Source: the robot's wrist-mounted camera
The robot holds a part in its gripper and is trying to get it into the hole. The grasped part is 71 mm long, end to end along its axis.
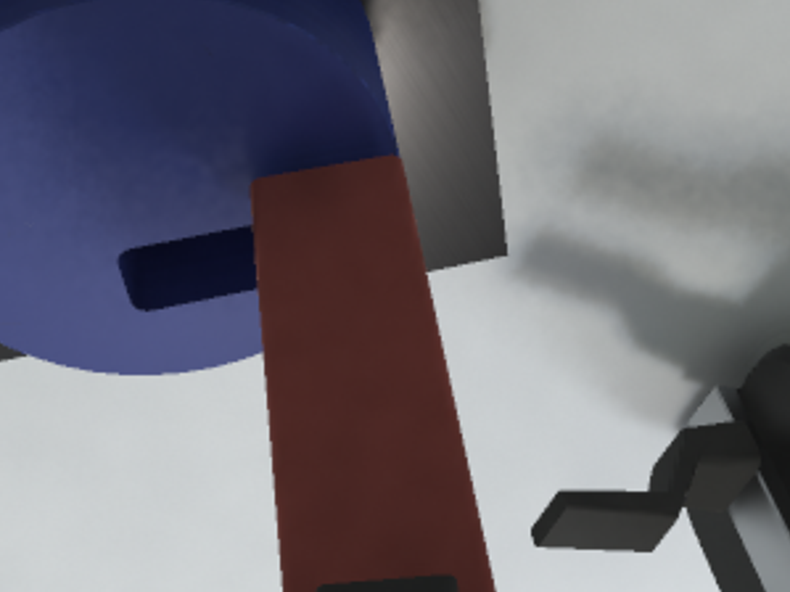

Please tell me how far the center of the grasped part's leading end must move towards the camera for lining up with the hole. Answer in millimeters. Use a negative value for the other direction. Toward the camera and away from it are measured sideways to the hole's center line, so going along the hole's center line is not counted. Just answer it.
-11.0
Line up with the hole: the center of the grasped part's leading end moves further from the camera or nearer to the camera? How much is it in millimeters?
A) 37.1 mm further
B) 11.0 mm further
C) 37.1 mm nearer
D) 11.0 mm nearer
B
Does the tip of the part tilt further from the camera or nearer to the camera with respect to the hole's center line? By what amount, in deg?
5° nearer
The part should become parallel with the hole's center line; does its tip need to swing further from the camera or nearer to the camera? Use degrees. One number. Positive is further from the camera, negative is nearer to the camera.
5
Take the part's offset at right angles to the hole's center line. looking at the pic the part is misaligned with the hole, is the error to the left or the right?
to the right
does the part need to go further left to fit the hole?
yes
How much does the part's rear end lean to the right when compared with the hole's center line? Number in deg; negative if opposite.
1
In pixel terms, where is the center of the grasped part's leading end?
(330, 194)
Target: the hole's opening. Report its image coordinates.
(205, 267)
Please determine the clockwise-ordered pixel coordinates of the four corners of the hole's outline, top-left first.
(113, 251), (275, 220), (291, 282), (134, 314)
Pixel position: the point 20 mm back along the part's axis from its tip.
(349, 321)
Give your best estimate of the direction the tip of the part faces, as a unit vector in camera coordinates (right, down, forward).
[-0.28, -0.61, 0.74]
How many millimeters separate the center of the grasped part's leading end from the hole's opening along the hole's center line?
2.6 mm
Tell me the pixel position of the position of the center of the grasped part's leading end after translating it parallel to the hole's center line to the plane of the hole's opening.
(328, 181)
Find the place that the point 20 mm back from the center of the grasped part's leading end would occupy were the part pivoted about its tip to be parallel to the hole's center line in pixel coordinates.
(347, 310)
